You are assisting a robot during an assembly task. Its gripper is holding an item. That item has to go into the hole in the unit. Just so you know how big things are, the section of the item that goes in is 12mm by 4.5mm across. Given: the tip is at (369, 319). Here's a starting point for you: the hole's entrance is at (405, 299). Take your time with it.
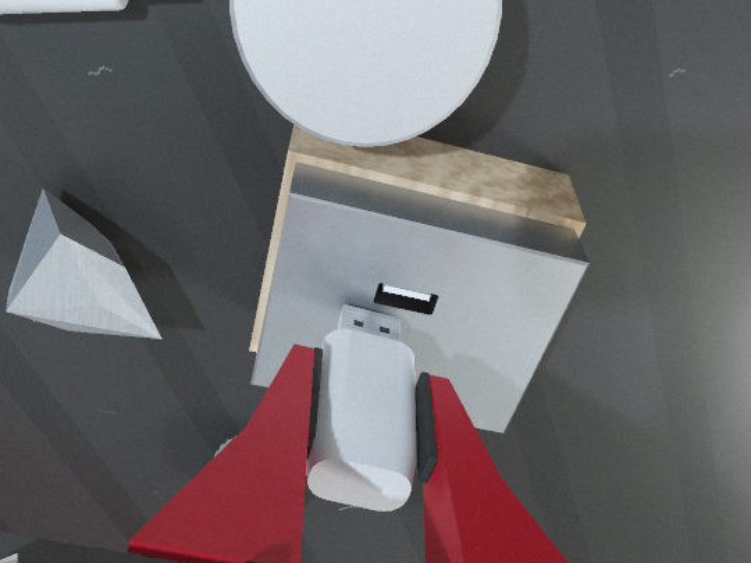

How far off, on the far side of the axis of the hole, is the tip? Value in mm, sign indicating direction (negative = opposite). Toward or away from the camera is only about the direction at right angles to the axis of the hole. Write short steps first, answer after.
Tip at (369, 319), hole at (405, 299)
Gap along the axis ≈ 2.2 mm
Pushed straight in, it lands at (369, 313)
Its miss has a component of 13.3 px to the far side
Scale that way ≈ 4.08 px/mm
Offset = 13.3 / 4.08 = 3.3 mm
=> +3.3

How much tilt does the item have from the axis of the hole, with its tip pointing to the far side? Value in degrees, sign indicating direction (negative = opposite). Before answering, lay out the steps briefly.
If it were straight, the item would be seen about 35° from end-on
It's seen about 34° from end-on
Its rear end leans 35 - 34 = 1° to the near side, so its tip points to the far side
=> +1

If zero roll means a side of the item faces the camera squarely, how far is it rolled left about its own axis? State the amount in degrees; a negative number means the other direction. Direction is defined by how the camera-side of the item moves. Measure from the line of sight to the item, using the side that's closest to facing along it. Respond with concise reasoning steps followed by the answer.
Across its tip, its midline runs from (341, 312) to (397, 326)
Square to the camera, that would run from (340, 317) to (398, 321)
So it's rolled about 13° right
=> -13

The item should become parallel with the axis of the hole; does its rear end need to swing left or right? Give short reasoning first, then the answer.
Tip at (369, 319)
30 mm back along its center line: (363, 417)
If it were straight, that would be at (368, 418)
The difference has a component of 5.2 px left
At about 5.81 px/mm, that's 5.2 / 5.81 = 0.9 mm
Its rear end leans asin(0.9 / 30) = 2° that way, so its tip points right
=> right

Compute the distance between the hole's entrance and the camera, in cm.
15.2 cm

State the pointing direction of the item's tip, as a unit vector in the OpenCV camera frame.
[0.03, -0.62, 0.79]
